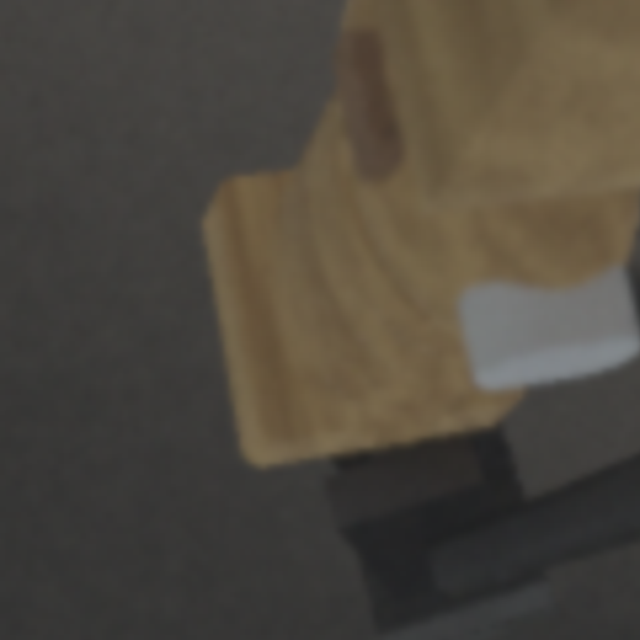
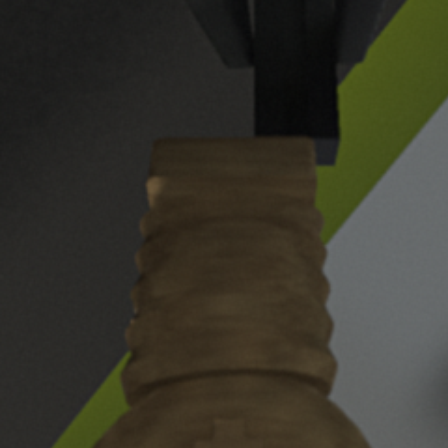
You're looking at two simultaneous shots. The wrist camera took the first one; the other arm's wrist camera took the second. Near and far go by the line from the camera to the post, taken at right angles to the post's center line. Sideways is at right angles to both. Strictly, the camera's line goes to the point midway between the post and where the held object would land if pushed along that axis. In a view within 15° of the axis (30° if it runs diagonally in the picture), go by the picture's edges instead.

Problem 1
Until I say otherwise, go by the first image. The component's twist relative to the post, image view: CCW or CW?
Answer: CW

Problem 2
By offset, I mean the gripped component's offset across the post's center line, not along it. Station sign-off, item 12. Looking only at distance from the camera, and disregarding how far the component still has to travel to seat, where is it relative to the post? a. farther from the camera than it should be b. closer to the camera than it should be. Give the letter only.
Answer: a

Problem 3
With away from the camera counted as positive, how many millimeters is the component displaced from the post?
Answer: 11.2 mm

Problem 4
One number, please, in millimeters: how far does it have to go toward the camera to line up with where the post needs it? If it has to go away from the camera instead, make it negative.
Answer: +11.2 mm

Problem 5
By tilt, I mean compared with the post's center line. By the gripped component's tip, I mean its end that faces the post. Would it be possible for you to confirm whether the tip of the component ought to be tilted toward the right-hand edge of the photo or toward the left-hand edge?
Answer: It ought to be tilted toward the right-hand edge.

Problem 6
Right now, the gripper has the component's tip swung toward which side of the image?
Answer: Left
